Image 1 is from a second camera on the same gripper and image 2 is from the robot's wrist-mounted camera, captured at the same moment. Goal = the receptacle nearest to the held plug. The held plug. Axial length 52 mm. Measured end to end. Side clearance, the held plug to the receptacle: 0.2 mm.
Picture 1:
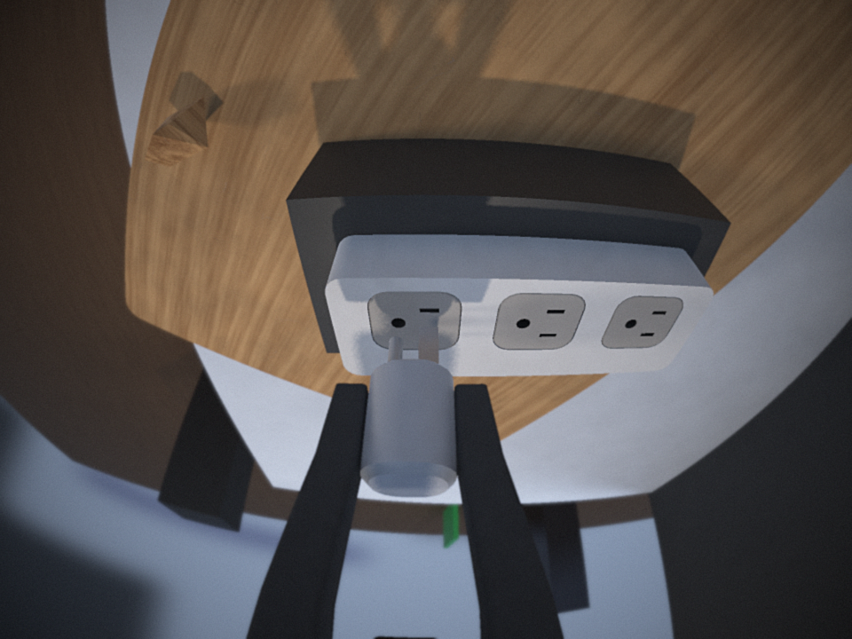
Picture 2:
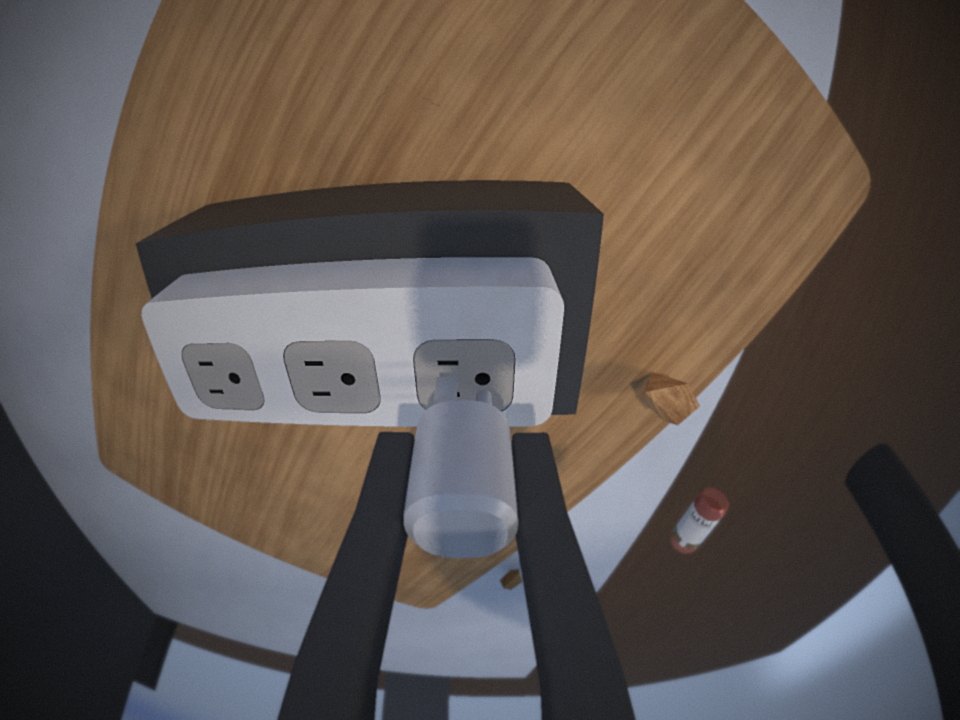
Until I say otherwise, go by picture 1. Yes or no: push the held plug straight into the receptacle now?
Yes. It's lined up and straight, so guide it straight in.
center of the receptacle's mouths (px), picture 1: [414, 323]
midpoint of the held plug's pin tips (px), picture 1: [413, 340]
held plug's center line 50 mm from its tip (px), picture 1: [408, 481]
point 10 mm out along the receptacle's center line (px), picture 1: [414, 344]
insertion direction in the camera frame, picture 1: [0.01, -0.72, 0.69]
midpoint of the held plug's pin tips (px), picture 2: [464, 394]
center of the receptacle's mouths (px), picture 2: [464, 379]
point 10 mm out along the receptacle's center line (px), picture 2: [463, 398]
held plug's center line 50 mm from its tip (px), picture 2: [460, 530]
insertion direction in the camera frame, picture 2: [-0.01, -0.55, 0.83]
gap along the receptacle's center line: 0.81 cm
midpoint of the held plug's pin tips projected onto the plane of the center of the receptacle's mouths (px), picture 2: [465, 379]
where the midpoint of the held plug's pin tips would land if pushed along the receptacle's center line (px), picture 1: [414, 322]

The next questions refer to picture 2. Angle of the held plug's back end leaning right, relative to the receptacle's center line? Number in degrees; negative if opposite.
0.0

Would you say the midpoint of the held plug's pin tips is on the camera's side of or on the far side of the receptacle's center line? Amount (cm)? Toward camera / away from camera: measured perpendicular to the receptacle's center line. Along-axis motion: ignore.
far side, 0.01 cm
